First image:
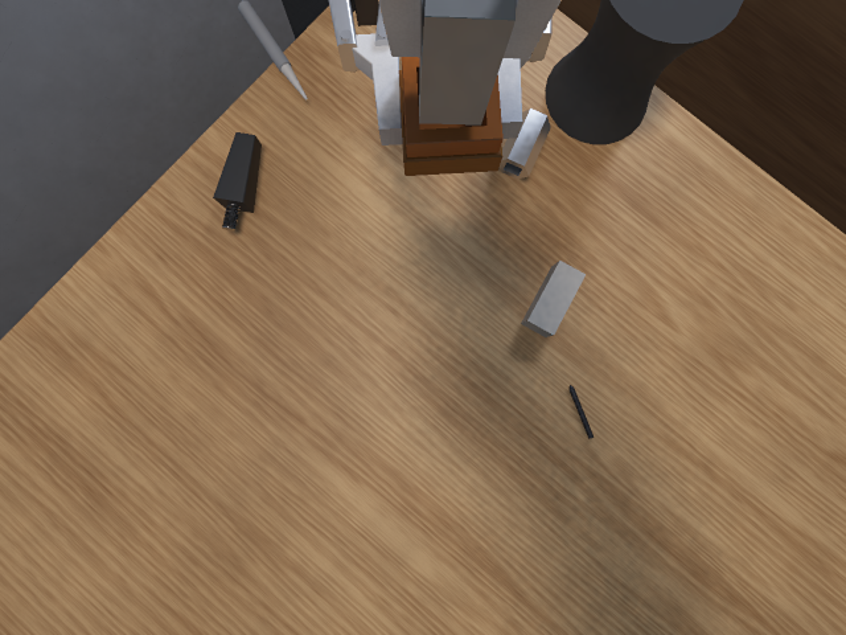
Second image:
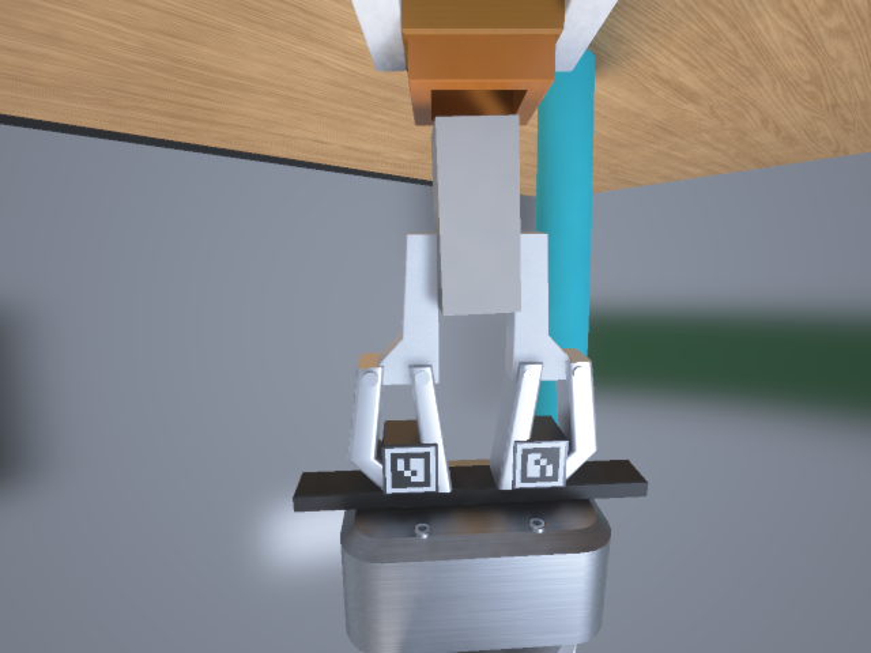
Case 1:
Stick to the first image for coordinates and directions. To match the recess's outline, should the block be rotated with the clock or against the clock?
against
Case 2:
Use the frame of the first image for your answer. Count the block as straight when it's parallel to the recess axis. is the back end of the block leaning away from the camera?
no
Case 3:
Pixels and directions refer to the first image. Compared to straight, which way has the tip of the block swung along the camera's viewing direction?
Away from the camera
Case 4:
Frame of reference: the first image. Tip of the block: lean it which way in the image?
Right
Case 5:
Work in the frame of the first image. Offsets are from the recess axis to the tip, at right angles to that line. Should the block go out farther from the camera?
Yes
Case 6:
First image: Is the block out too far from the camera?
No
